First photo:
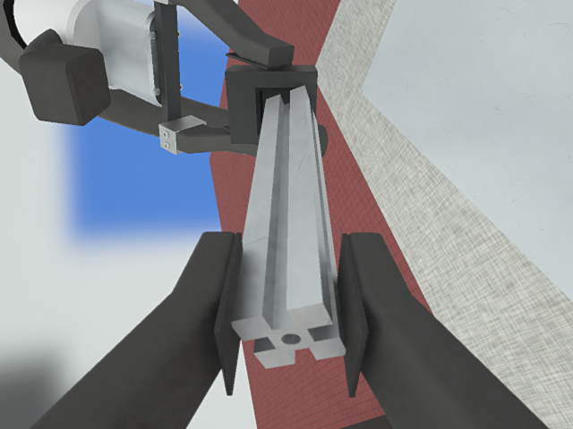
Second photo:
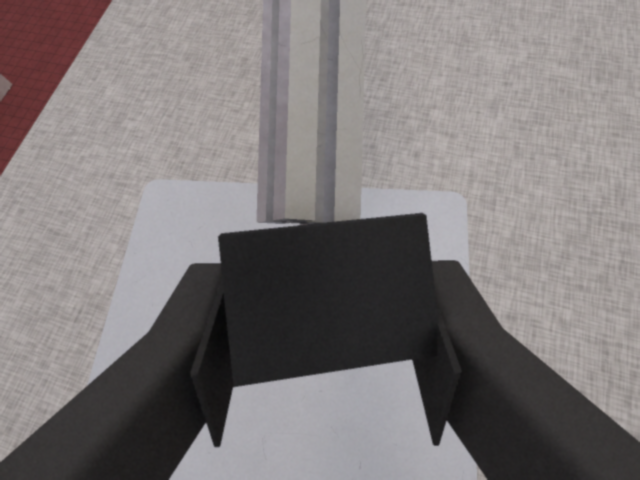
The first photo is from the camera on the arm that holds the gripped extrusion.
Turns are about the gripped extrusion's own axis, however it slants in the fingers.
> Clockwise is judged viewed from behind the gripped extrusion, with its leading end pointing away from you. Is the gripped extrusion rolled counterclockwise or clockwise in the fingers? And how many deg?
counterclockwise, 20°

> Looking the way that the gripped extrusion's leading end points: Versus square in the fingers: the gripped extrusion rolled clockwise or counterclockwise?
counterclockwise

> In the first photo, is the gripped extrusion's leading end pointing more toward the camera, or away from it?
away
